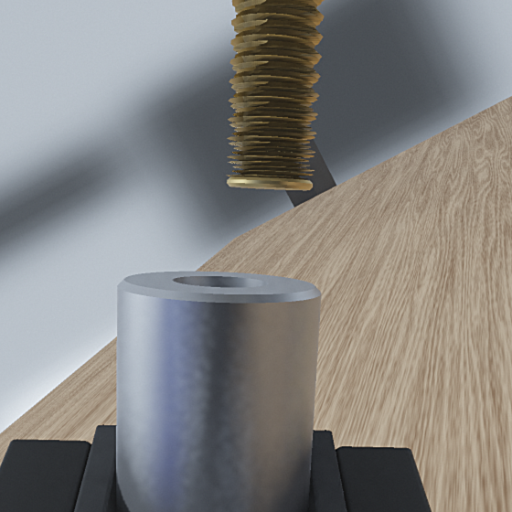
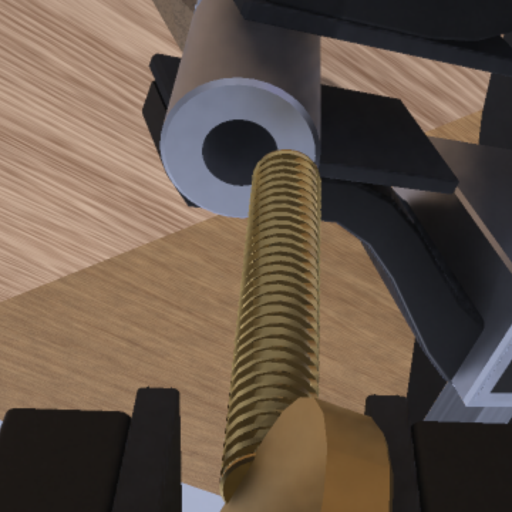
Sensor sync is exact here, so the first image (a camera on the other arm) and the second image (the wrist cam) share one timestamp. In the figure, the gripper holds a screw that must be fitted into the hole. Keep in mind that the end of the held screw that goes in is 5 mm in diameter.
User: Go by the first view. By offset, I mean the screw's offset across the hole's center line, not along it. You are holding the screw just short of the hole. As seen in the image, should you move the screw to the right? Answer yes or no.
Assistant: No

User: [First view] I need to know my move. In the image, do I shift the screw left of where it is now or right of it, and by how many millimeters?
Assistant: Left of it, 2.7 mm

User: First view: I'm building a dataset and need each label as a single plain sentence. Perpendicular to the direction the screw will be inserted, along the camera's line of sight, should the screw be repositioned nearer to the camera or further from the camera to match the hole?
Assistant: It should be repositioned further from the camera.

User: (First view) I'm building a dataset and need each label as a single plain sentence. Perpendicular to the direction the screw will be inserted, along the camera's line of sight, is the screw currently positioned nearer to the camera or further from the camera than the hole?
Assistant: It is positioned nearer to the camera.
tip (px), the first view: [269, 188]
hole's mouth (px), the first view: [220, 281]
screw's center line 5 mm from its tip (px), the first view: [274, 94]
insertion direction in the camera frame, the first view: [-0.05, 0.98, 0.18]
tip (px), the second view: [286, 177]
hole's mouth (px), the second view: [240, 153]
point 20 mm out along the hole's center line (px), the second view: [218, 312]
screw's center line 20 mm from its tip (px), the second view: [276, 357]
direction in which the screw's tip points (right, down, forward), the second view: [-0.01, -0.56, 0.83]
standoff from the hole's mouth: 5.7 mm
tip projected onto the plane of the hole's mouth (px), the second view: [288, 139]
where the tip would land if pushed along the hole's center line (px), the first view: [265, 289]

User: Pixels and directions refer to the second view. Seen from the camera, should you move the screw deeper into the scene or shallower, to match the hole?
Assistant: Deeper

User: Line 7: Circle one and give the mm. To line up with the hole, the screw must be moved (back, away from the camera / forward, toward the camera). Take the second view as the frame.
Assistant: Back, away from the camera, 1.6 mm
